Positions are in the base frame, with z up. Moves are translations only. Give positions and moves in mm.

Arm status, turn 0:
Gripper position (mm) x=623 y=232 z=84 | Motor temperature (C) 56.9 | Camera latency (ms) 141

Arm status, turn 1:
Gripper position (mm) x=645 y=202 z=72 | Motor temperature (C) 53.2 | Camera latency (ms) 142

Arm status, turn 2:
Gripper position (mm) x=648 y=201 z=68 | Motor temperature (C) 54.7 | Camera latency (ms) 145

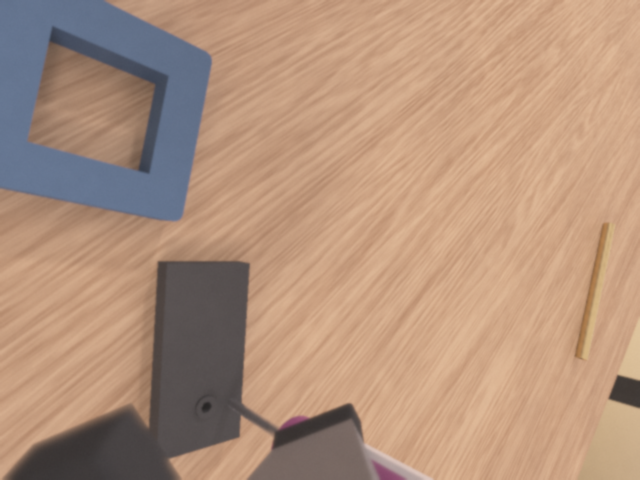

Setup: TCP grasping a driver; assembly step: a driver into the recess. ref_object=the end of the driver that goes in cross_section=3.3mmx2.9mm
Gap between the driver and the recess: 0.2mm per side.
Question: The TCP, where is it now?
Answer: x=648 y=201 z=68

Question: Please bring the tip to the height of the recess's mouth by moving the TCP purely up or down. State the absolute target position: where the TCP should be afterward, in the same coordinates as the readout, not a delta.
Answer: x=648 y=201 z=68

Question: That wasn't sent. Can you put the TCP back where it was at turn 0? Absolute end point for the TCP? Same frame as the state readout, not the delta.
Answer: x=623 y=232 z=84

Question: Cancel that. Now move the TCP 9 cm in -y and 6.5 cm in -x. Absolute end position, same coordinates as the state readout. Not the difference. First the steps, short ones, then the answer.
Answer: Now at x=648 y=201 z=68
Move by x=-65 y=-90 z=0
x: 648 - 65 = 583
y: 201 - 90 = 111
z: 68 + 0 = 68
So: x=583 y=111 z=68
